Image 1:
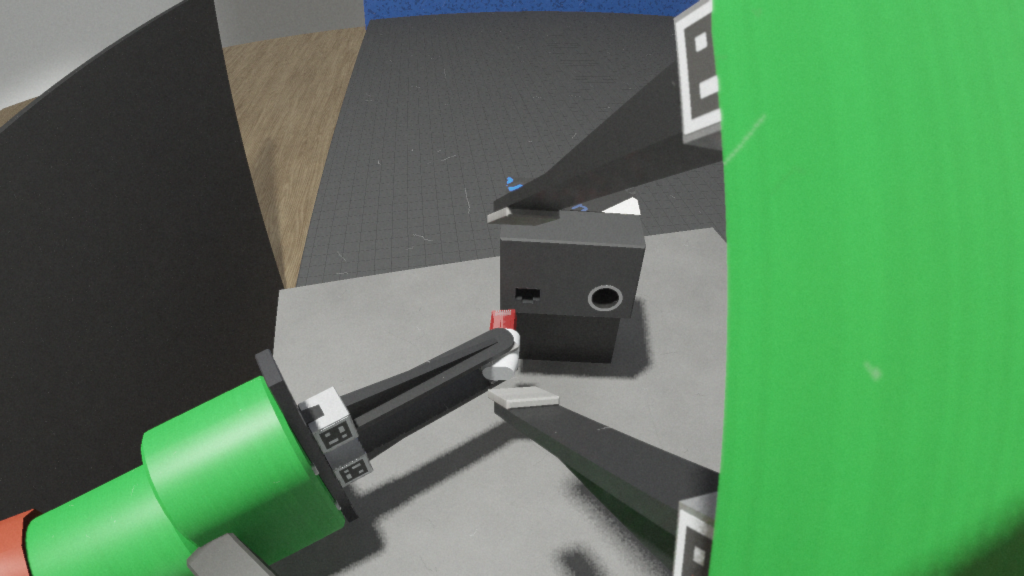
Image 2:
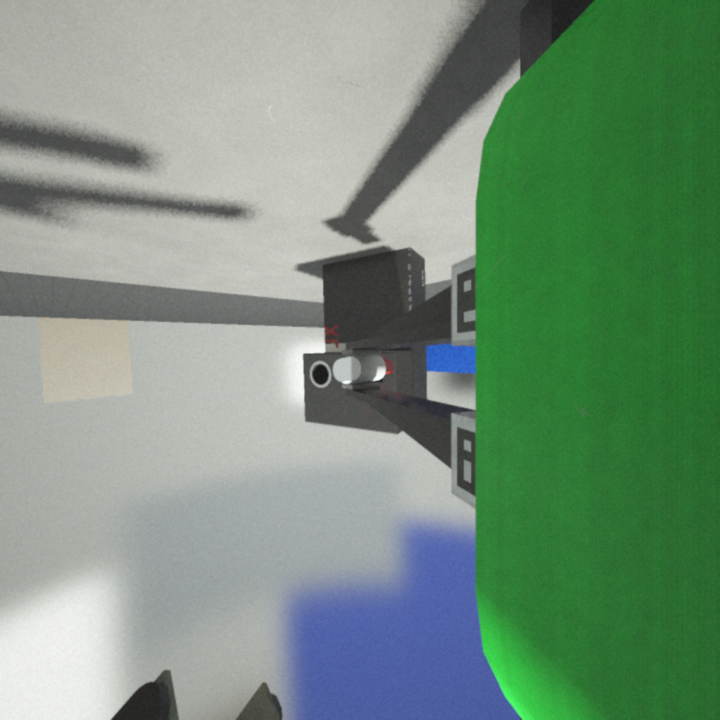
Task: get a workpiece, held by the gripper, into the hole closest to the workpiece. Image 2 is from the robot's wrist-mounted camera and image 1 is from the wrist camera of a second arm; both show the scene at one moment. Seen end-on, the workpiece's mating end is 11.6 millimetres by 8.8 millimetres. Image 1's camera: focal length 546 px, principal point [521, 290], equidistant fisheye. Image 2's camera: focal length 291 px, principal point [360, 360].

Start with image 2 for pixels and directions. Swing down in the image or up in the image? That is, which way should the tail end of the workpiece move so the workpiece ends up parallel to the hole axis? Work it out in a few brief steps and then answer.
Tip at [383, 367]
30 mm back along its center line: [354, 369]
If it were straight, that would be at [354, 372]
The difference has a component of 3.4 px up in the image
At about 2.21 px/mm, that's 3.4 / 2.21 = 1.5 mm
Its tail end leans asin(1.5 / 30) = 3° that way, so its tip points down in the image
Final answer: Down
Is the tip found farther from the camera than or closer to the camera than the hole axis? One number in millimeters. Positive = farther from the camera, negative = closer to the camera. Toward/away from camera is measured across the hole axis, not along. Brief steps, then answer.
Image 2: tip at [383, 367], hole at [373, 376]
Image 1: tip at [504, 314], hole at [527, 294]
Let g be the gap along the axis, d the offset away from image 2's camera, and s the offset downward in image 2
s ≈ -3.6 mm
In image 2 it looks -6.2 mm out along the axis: 0.47 g + 0.88 d + 0.02 s = -6.2
In image 1 it looks 10.7 mm out along the axis: 0.66 g - 0.16 d - 0.73 s = 10.7
Solving: g = 9.3 mm, d = -11.9 mm
Final answer: -11.9
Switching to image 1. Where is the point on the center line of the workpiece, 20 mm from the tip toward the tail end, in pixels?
[501, 344]
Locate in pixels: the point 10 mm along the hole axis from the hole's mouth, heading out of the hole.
[526, 307]
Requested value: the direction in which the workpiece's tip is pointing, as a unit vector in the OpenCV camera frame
[0.06, -0.70, 0.72]
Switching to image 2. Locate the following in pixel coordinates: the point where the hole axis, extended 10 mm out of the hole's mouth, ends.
[365, 377]
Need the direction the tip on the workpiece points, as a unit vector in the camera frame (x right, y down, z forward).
[0.50, 0.00, 0.87]
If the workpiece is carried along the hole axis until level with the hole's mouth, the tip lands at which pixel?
[390, 366]
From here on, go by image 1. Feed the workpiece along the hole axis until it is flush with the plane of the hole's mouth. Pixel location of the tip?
[505, 301]
